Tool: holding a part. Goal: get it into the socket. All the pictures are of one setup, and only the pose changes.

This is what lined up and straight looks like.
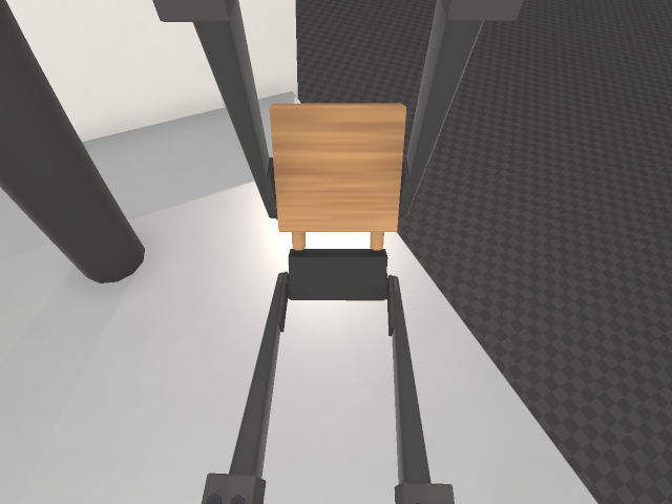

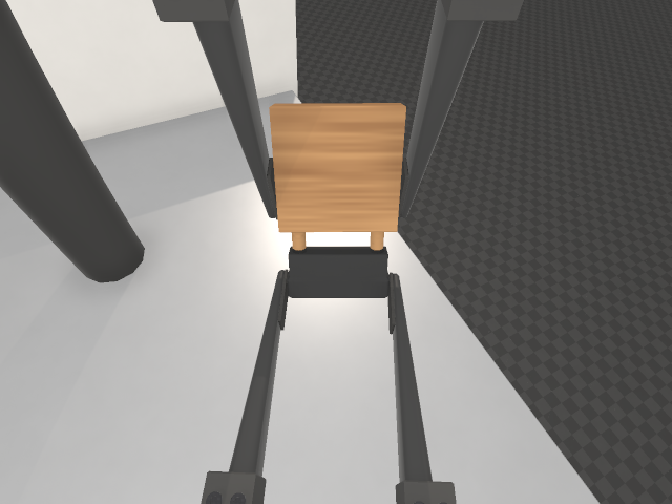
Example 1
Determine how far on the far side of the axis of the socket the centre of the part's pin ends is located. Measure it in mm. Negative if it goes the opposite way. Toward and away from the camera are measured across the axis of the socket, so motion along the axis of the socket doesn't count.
0.3
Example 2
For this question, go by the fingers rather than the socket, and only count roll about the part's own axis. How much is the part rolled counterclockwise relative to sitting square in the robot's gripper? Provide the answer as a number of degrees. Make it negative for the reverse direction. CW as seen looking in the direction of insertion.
0
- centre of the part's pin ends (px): (337,248)
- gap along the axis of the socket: 1.0 mm

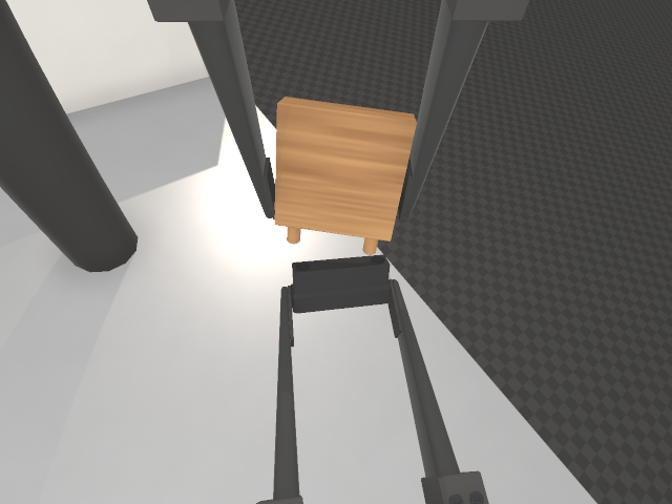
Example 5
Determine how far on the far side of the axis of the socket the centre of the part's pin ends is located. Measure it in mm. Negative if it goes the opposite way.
2.8
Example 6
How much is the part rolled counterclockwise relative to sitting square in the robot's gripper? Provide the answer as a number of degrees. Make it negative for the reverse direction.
-5
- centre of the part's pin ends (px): (331,246)
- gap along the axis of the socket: 7.7 mm

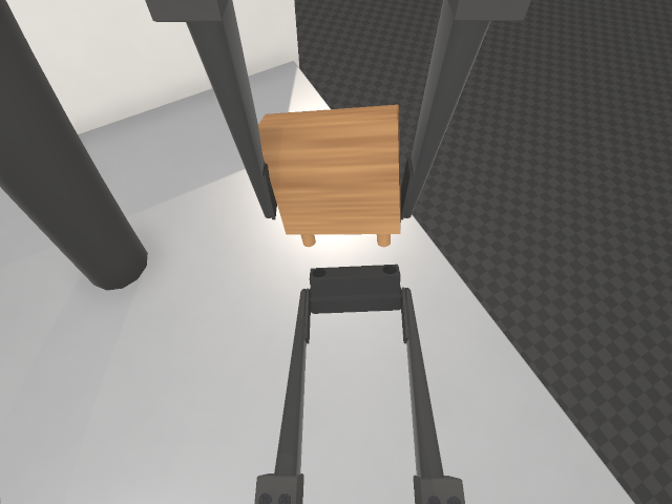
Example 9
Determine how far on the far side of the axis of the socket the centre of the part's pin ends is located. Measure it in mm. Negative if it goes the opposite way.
-3.0
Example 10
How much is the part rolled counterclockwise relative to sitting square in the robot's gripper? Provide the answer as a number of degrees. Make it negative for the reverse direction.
-8
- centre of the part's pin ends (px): (346,243)
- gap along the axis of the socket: 19.2 mm

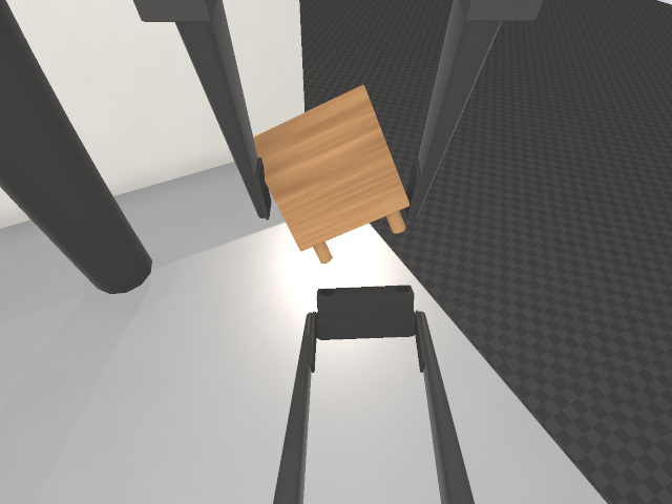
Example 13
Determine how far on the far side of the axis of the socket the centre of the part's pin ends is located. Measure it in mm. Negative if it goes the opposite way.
-0.4
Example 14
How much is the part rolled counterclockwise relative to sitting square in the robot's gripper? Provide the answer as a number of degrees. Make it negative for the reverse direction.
0
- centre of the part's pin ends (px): (362,246)
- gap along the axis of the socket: 23.2 mm
